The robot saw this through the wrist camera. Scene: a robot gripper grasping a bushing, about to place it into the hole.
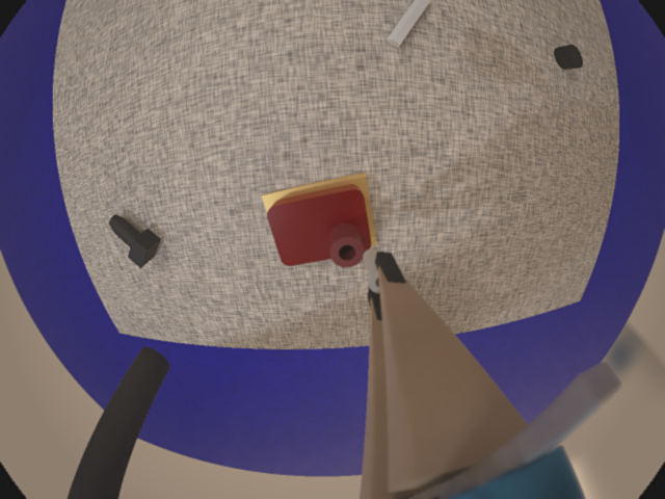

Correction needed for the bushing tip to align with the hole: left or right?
left
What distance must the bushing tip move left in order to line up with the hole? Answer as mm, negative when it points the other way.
+17
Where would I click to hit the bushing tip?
x=371, y=256
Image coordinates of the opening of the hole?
x=347, y=252
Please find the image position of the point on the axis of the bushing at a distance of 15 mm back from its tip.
x=375, y=266
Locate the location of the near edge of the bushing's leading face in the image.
x=369, y=249
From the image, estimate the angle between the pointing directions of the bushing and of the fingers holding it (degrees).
3 degrees
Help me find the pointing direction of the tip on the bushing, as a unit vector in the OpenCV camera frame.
[-0.06, -0.42, 0.90]
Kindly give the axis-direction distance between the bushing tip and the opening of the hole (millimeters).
8 mm
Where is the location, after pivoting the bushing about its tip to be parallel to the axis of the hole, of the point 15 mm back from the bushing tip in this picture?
x=374, y=266
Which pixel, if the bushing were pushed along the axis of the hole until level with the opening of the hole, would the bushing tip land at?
x=369, y=251
